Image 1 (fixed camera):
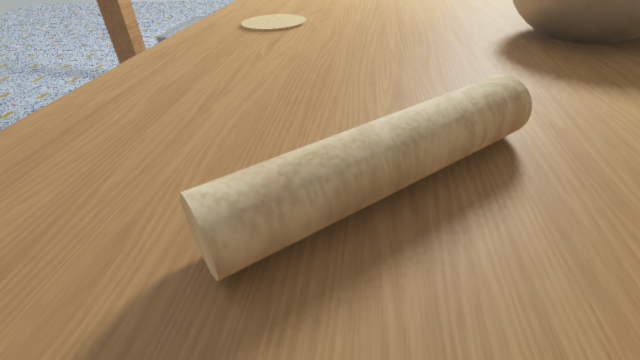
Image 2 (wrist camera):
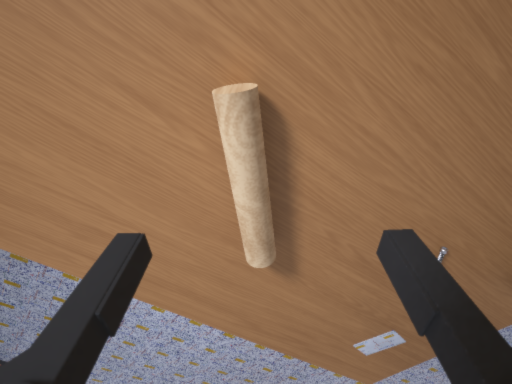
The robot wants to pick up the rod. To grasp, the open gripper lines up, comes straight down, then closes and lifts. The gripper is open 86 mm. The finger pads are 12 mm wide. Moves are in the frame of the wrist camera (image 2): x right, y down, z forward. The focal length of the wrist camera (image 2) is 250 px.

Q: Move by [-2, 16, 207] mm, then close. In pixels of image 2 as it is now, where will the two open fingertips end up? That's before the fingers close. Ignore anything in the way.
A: [220, 221] and [292, 220]

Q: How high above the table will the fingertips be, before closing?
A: 19 mm

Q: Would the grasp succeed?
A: Yes.

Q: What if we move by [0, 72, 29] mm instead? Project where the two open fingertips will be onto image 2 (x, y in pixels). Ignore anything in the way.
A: [174, 378] and [350, 378]

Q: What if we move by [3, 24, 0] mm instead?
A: [158, 307] and [388, 306]

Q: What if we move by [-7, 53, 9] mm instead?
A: [141, 368] and [350, 368]

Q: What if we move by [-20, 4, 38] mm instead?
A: [142, 237] and [305, 235]

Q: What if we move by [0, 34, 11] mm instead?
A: [160, 318] and [365, 317]

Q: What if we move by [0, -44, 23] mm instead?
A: [170, 141] and [354, 137]

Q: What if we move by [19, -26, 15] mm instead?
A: [207, 177] and [406, 174]
